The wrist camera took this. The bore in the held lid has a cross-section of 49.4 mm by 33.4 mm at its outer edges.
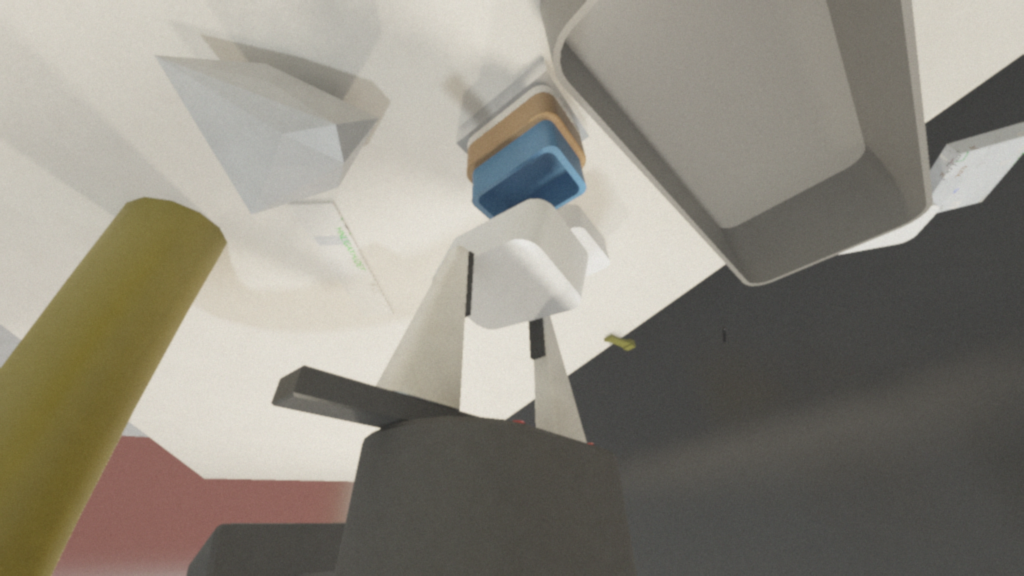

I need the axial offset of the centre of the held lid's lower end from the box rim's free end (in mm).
31.1

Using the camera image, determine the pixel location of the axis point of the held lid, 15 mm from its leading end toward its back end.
(507, 277)

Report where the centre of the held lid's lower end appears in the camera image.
(517, 251)

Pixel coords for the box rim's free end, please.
(528, 195)

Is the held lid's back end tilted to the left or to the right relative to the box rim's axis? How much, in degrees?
17 degrees left

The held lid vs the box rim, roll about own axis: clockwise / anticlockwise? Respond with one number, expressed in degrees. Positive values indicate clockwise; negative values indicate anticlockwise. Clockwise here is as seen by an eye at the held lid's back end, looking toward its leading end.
-2

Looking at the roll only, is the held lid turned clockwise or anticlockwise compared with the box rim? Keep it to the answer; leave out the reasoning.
Anticlockwise

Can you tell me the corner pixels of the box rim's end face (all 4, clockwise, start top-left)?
(467, 200), (553, 141), (590, 190), (509, 236)

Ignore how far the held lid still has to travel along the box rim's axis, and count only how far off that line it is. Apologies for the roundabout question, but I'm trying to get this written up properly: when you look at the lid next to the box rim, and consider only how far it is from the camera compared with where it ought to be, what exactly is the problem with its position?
It's too far from the camera

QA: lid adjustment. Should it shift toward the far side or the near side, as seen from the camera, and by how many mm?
Near side, 3.6 mm

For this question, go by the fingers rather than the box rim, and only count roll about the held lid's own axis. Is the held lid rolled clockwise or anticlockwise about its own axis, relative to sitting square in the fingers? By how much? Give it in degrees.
1 degree anticlockwise

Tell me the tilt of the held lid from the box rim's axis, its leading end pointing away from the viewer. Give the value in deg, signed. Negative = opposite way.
6

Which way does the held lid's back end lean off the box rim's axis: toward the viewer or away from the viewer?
Toward

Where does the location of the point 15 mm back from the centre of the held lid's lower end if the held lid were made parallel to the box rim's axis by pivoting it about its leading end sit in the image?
(519, 280)

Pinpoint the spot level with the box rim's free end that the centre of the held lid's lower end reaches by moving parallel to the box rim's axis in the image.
(514, 202)
